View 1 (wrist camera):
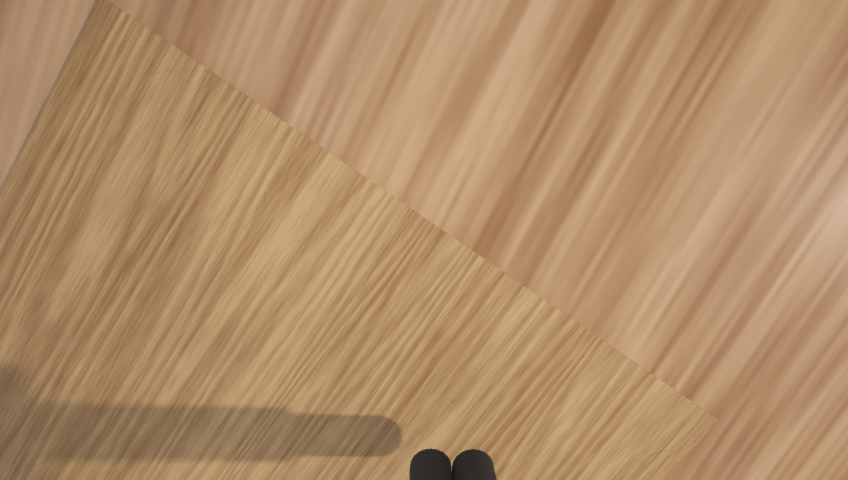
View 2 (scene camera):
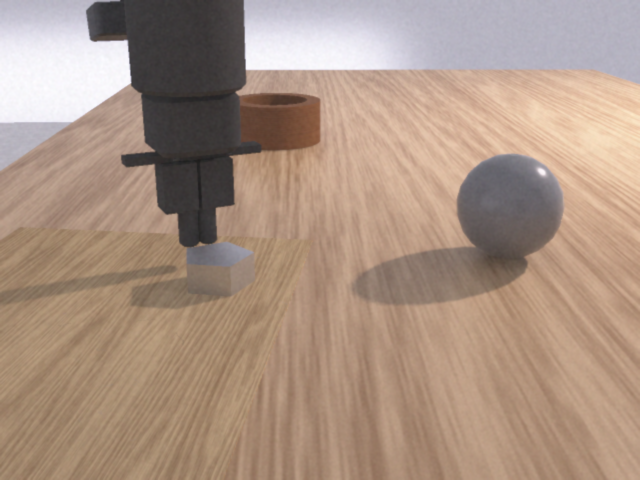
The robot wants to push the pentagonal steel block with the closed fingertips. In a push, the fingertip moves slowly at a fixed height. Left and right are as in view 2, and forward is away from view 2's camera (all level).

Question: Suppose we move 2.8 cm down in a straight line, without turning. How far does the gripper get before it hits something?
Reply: About 1.6 cm
